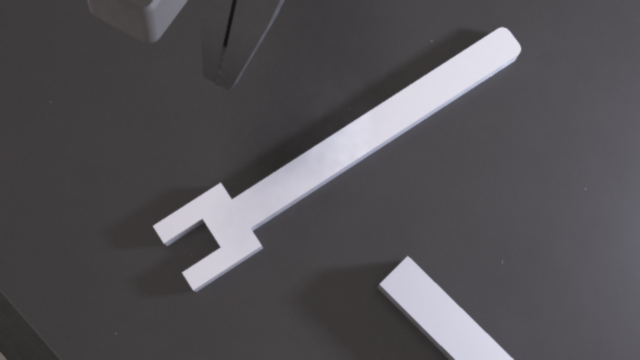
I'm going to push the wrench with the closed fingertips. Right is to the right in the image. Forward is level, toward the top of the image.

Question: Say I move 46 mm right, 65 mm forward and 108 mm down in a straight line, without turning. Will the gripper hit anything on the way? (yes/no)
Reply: no
